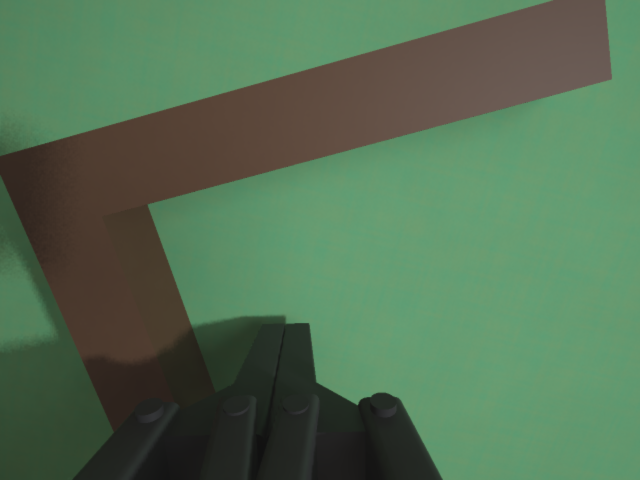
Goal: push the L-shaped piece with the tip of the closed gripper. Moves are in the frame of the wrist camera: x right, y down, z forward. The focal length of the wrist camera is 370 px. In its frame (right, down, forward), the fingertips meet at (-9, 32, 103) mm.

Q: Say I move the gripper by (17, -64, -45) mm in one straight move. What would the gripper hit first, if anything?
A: Nothing
